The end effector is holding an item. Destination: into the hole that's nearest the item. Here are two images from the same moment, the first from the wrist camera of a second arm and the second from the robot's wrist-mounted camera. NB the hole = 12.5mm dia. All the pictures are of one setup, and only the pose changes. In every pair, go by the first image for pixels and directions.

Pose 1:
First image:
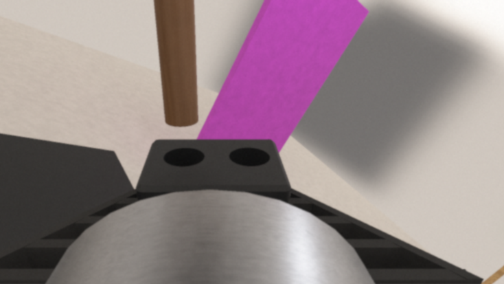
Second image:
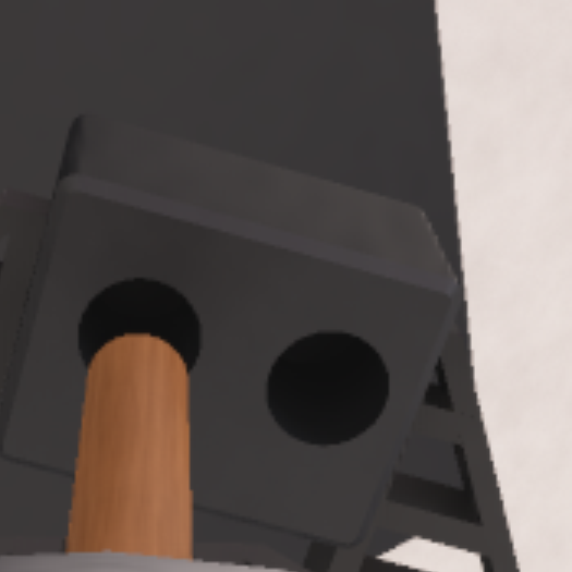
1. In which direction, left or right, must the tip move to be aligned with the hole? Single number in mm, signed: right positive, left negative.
0.0

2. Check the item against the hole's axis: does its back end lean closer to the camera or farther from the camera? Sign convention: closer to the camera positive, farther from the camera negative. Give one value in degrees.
0

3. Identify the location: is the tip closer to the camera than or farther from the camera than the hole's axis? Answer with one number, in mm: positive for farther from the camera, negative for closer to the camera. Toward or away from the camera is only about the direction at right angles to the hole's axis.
0.0

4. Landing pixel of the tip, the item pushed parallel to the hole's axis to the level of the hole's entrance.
[184, 156]

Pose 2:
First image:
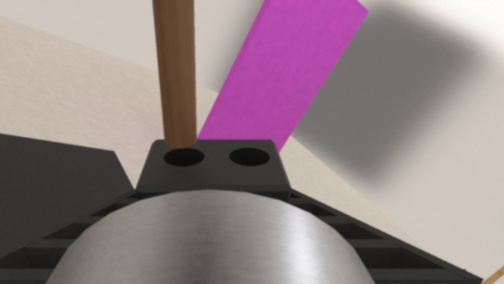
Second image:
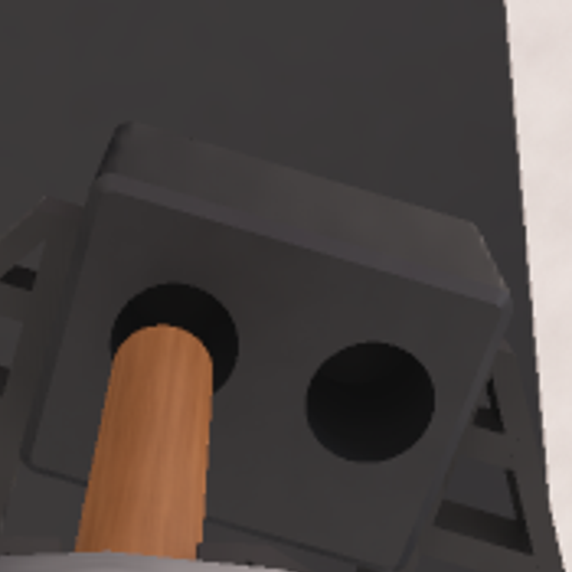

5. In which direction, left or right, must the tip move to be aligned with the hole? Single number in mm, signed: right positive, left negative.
0.7

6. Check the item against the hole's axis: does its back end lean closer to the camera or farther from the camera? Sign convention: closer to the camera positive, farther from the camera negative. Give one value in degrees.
4

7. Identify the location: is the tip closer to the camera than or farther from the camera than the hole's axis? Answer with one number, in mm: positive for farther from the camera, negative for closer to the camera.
-0.8

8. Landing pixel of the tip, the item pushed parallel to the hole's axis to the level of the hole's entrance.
[182, 158]

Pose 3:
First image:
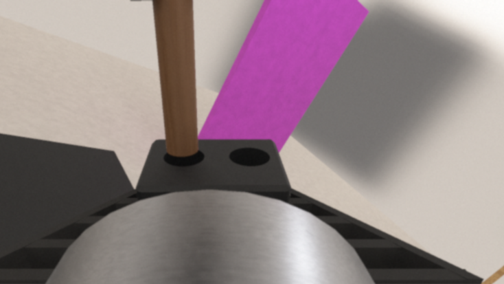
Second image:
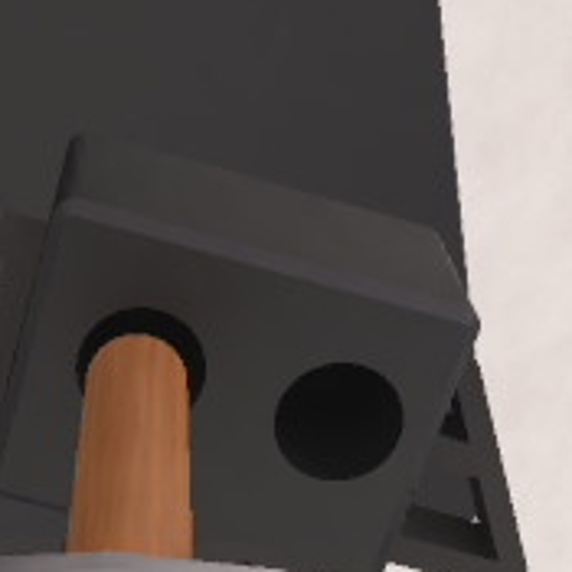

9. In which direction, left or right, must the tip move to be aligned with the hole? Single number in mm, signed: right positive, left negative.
0.3

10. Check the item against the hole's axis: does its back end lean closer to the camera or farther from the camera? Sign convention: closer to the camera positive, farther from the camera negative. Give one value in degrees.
0

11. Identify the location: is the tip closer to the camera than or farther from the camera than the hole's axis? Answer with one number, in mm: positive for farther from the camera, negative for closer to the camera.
-0.2

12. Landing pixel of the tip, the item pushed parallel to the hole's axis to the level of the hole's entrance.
[183, 157]

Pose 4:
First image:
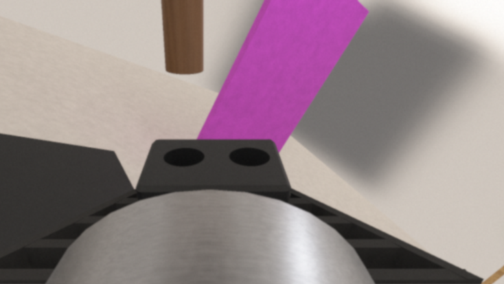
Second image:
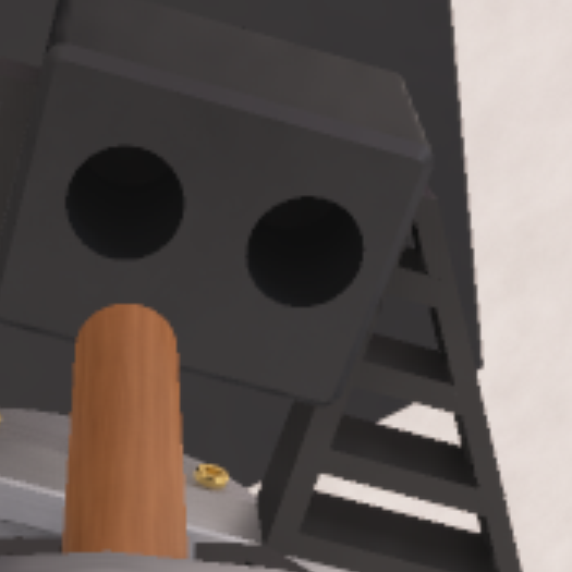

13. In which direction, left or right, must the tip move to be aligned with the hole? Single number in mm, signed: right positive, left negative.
-1.5

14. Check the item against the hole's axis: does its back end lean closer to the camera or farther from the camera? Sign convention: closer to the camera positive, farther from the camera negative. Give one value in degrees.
0

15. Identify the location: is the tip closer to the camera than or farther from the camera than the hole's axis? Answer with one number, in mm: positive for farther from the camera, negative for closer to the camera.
-4.1

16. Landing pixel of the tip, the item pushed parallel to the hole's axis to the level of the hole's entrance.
[189, 162]
